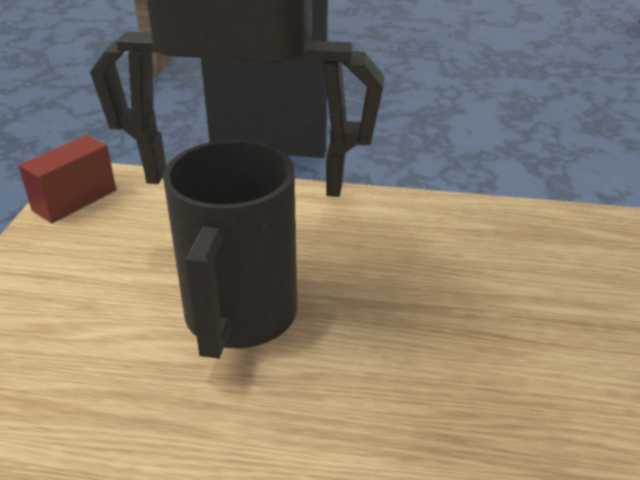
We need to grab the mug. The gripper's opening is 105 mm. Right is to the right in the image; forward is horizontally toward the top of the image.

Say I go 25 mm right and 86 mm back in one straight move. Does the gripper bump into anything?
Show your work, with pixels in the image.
Path of the gripper's tip: [244, 183] to [276, 270]
Height above the table: 73 mm to 73 mm
After 43 mm, a finger hits the mug at [164, 175].
Answer: Yes.
